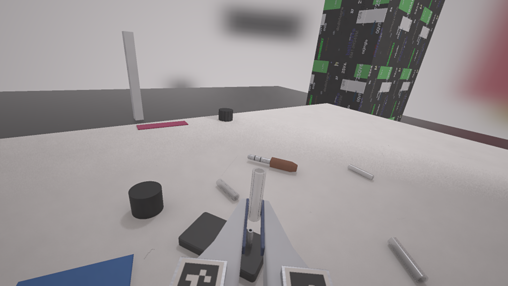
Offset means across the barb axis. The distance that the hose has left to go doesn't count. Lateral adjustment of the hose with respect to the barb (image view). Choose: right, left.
Left
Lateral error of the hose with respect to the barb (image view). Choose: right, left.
Right
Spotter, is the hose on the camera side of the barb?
Yes
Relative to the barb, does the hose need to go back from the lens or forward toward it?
Back from the lens, 10 mm.
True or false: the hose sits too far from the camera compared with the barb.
False
